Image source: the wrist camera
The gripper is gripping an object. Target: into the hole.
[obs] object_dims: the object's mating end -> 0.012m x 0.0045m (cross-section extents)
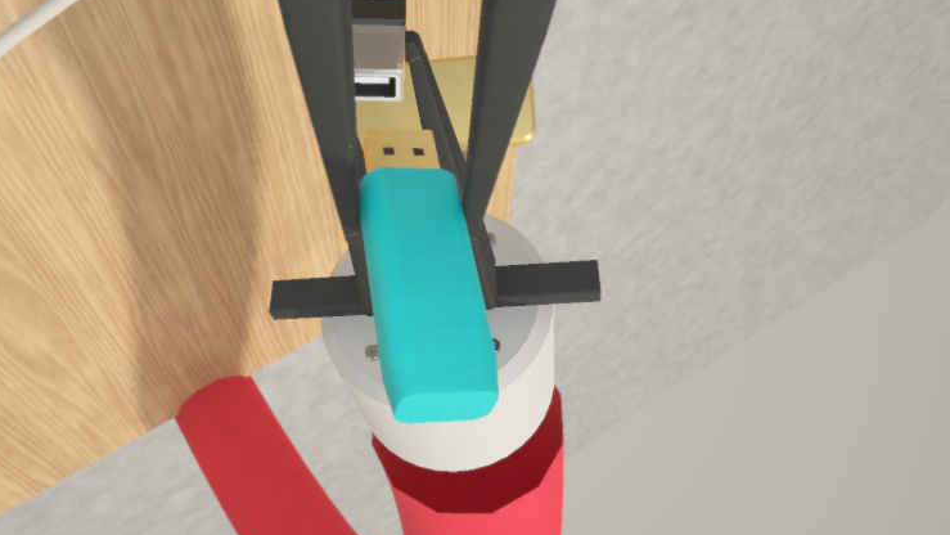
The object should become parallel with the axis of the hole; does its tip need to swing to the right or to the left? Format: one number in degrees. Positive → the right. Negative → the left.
9.1

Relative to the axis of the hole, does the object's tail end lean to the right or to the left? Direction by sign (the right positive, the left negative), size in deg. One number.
9.1

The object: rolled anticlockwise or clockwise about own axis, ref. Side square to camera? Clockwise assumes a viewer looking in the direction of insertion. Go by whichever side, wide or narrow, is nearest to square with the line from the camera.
clockwise

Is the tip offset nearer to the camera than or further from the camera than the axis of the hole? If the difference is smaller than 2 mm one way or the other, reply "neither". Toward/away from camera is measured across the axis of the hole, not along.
neither

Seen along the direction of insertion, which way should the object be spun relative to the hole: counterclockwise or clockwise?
It should be spun counterclockwise.

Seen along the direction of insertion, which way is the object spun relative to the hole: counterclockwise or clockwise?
It's spun clockwise.

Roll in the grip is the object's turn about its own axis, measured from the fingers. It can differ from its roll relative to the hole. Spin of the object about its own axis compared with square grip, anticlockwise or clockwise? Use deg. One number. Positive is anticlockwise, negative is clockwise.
-9.8

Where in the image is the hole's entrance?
(362, 86)

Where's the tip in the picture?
(397, 137)

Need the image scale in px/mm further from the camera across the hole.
4.1

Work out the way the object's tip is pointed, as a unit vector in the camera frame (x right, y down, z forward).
[-0.14, -0.81, 0.57]

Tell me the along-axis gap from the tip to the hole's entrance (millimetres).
12.3

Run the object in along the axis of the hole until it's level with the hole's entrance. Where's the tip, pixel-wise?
(399, 90)

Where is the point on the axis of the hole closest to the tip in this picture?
(358, 133)

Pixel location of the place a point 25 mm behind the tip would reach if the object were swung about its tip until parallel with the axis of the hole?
(392, 248)
